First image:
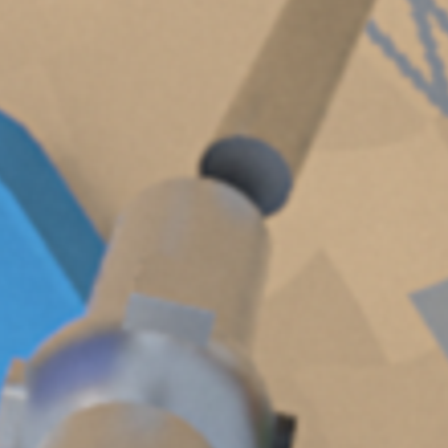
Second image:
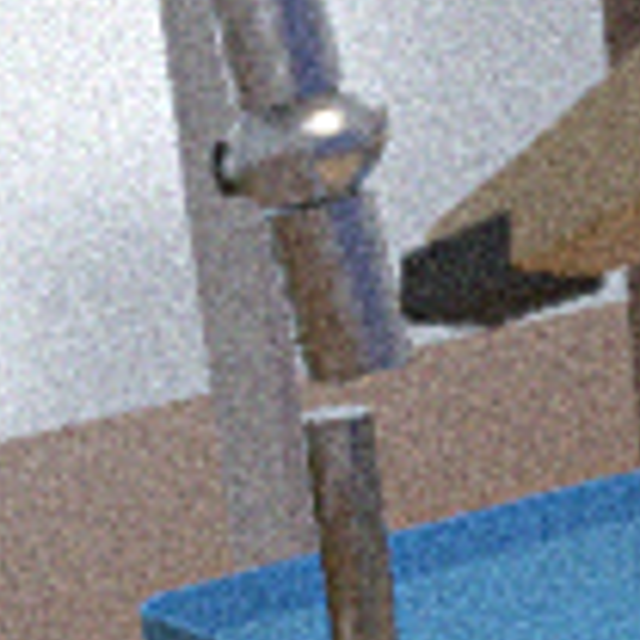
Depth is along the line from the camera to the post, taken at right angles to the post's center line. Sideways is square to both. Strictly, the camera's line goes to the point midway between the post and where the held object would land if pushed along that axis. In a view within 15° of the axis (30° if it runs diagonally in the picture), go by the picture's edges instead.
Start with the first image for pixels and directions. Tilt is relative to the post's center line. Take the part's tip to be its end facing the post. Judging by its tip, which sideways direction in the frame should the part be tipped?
Right
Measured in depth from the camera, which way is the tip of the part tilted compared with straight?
Away from the camera
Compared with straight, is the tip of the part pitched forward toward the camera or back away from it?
The tip is pitched back away from the camera.
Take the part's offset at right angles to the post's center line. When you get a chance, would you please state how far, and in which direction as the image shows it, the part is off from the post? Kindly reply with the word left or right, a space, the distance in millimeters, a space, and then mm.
left 1 mm
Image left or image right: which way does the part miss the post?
Image left
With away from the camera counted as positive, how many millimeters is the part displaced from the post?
6 mm
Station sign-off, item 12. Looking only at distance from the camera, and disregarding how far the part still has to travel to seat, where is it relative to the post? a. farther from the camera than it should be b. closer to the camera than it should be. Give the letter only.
a
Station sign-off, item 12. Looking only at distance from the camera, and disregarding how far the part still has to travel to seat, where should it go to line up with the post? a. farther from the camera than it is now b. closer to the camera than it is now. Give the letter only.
b
